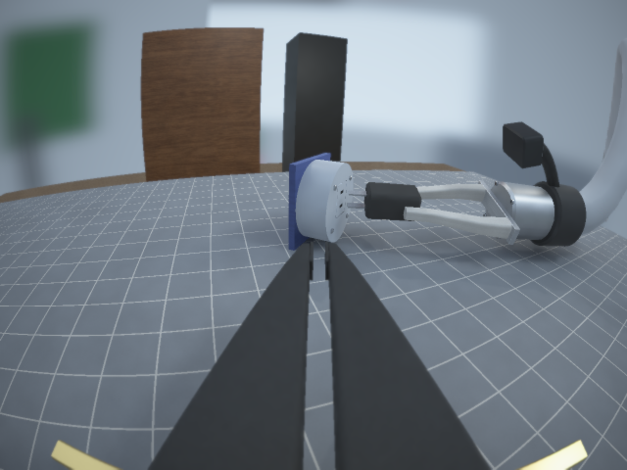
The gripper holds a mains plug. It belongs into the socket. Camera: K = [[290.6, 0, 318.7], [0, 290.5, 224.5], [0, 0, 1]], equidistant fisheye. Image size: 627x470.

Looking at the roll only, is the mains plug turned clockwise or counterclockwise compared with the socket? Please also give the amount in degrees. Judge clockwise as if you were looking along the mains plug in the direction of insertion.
Unclear from this view: somewhere between 10° clockwise and 19° counterclockwise. A closer look or another angle would help.
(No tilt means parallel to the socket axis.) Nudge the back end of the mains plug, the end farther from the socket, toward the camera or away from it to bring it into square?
Toward the camera
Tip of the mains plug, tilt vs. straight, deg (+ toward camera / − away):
19°
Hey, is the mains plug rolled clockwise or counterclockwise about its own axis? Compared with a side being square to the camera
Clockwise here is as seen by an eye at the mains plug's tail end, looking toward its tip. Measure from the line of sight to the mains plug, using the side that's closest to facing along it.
counterclockwise
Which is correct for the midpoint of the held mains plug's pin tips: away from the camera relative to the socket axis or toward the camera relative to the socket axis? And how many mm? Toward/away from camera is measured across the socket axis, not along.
Hard to tell from this view: probably between 5 mm toward and 7 mm away. A closer look or another angle would help.
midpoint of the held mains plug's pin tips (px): [347, 199]
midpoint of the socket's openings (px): [341, 198]
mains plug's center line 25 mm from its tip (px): [376, 200]
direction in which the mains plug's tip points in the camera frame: [-1.00, -0.05, 0.03]
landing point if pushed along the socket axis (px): [341, 197]
